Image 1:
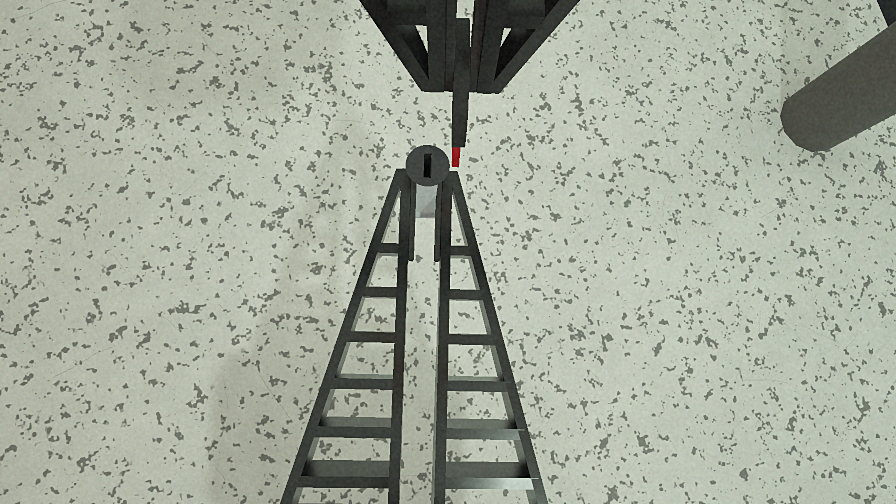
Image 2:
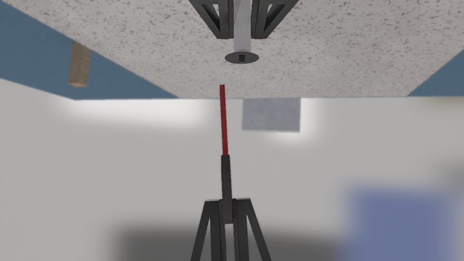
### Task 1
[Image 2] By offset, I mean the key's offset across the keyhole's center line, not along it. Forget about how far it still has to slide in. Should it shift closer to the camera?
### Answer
No
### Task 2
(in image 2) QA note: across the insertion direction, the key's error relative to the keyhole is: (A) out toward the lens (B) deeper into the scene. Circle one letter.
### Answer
A
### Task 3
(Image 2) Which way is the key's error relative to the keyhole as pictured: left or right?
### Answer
Left
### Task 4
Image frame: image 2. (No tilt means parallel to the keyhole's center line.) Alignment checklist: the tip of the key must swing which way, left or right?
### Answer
right
